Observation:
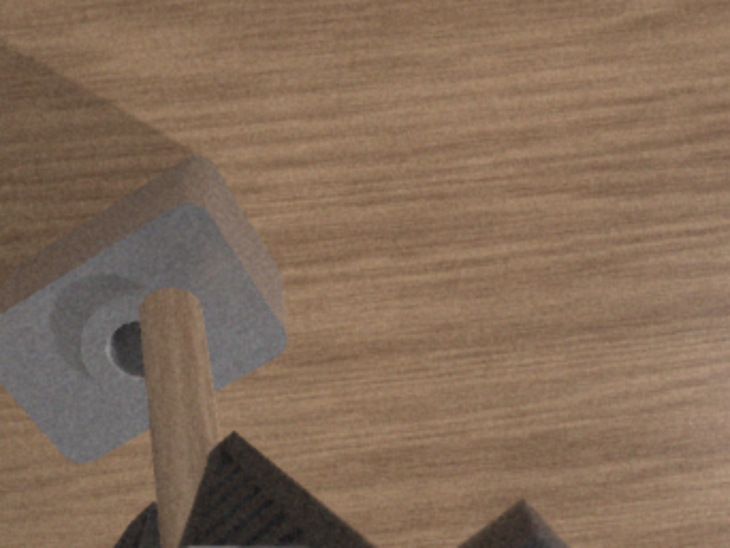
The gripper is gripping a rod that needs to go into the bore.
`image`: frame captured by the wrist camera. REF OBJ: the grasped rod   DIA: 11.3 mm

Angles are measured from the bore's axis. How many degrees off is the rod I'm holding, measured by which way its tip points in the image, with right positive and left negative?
-12°

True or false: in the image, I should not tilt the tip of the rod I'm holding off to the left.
True

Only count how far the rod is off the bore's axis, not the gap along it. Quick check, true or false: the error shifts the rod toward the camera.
True

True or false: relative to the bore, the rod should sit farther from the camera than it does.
True

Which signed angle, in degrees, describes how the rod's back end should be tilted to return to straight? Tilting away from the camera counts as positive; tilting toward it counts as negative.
-19°

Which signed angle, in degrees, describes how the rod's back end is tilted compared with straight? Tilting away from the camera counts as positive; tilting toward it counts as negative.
+19°

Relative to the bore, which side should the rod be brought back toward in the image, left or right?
Left

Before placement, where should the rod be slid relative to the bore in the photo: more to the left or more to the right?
It should be slid more to the left.

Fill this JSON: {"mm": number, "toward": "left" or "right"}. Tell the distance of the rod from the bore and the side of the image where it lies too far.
{"mm": 3.8, "toward": "right"}
